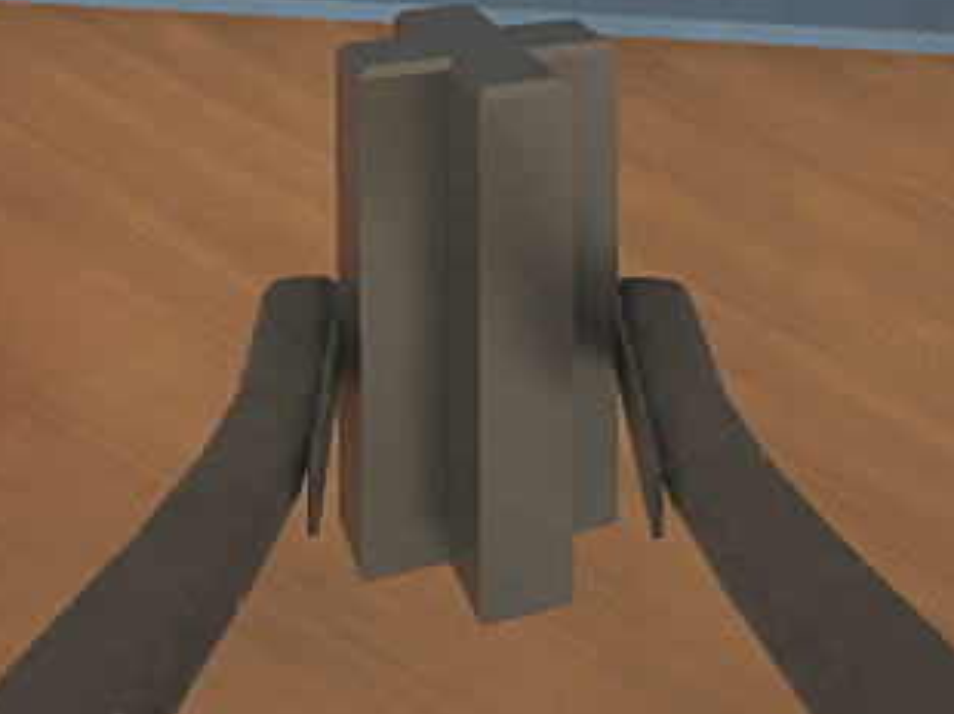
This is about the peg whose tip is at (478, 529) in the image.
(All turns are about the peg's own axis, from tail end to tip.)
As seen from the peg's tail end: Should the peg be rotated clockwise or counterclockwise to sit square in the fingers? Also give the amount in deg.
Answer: Clockwise, 19°

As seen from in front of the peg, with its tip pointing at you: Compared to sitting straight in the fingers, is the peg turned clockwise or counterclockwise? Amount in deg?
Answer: Clockwise, 19°

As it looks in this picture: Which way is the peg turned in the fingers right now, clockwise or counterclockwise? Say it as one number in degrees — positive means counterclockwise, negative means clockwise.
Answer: 19
